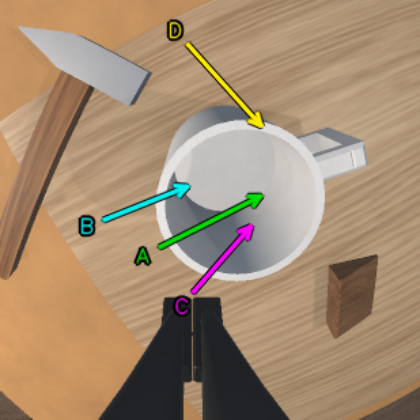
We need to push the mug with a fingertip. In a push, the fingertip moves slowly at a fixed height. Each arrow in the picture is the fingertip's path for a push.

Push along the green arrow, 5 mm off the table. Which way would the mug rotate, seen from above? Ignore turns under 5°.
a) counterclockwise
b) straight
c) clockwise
a
